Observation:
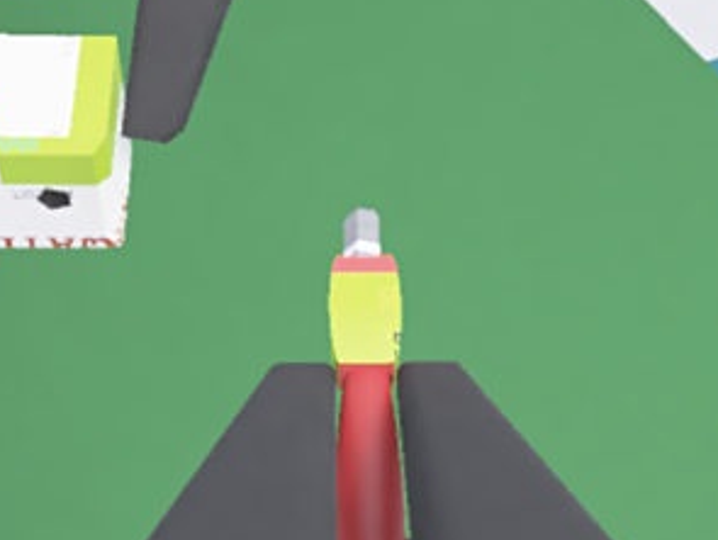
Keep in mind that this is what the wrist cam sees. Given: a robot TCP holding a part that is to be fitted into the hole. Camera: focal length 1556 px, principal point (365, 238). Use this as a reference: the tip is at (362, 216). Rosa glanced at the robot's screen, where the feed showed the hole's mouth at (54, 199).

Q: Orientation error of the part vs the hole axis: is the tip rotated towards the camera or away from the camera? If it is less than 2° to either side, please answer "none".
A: none

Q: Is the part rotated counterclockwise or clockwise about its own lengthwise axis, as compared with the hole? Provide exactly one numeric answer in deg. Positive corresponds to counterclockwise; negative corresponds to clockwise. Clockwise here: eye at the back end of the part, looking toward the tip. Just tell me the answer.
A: +1

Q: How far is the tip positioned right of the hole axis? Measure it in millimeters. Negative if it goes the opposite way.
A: +33.9

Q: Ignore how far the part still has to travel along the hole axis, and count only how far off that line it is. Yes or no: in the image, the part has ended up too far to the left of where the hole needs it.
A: No

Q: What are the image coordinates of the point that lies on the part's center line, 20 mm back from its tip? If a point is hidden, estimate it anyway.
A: (366, 371)

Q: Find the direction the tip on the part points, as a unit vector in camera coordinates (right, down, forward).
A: [-0.02, -0.80, 0.59]

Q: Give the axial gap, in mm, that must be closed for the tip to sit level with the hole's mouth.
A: 2.5 mm

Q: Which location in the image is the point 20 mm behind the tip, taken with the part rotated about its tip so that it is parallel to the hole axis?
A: (366, 371)

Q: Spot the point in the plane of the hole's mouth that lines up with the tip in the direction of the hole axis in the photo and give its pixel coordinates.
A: (362, 198)
